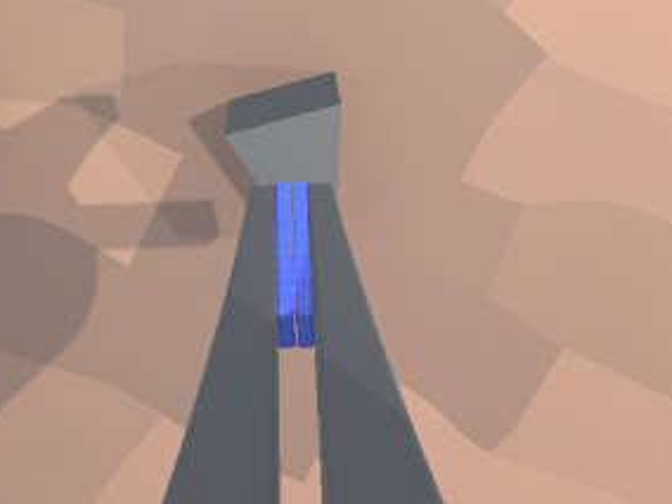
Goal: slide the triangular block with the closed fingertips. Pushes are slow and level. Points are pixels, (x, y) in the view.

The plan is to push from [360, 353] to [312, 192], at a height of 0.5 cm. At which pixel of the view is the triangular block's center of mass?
[298, 156]

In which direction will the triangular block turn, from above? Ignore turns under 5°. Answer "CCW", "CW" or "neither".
neither
